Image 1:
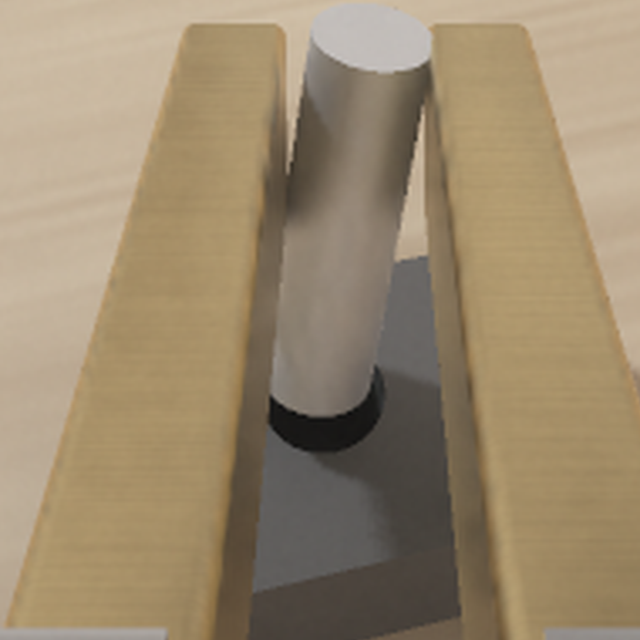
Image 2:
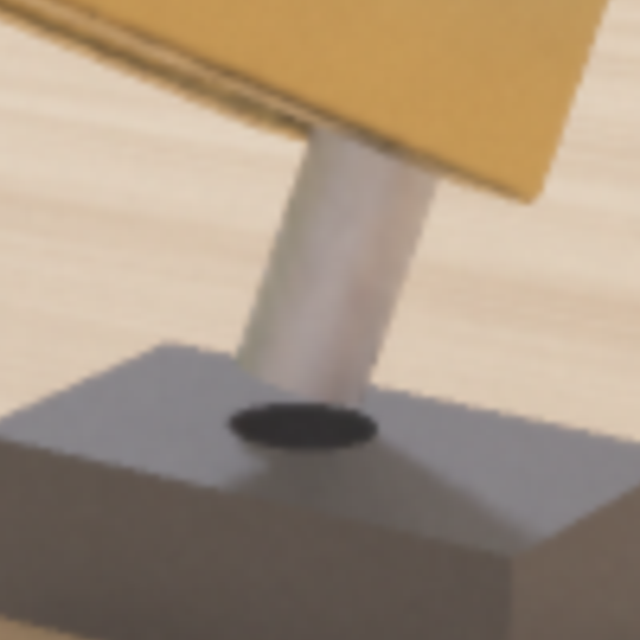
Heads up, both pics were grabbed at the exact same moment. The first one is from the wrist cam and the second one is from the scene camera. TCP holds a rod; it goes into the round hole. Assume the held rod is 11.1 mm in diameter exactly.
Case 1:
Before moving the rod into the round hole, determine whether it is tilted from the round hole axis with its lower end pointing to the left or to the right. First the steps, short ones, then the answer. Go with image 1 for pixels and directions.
Lower end at (315, 371)
30 mm back along its center line: (359, 114)
If it were straight, that would be at (310, 179)
The difference has a component of 52.3 px to the right
At about 11.38 px/mm, that's 52.3 / 11.38 = 4.6 mm
Its top leans asin(4.6 / 30) = 9° that way, so its lower end points to the left
Answer: Left
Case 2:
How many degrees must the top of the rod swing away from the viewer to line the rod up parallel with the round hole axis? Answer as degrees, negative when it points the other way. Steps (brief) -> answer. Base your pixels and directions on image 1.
If it were straight, the rod would be seen about 30° from end-on
It's seen about 46° from end-on
Its top leans 46 - 30 = 16° away from the viewer, so its lower end points toward the viewer
Answer: -16
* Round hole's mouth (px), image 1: (323, 392)
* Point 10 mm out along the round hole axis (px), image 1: (321, 336)
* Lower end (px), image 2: (298, 379)
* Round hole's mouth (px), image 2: (303, 426)
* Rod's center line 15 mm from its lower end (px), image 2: (358, 206)
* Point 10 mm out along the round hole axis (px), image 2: (306, 308)
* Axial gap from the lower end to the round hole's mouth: 3.8 mm
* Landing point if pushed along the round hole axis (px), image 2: (297, 424)
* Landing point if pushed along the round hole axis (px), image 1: (316, 392)
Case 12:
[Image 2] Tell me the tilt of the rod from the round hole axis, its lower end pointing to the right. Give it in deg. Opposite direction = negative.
-17
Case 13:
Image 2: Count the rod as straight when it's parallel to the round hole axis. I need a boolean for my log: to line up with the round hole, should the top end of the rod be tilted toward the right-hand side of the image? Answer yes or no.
no
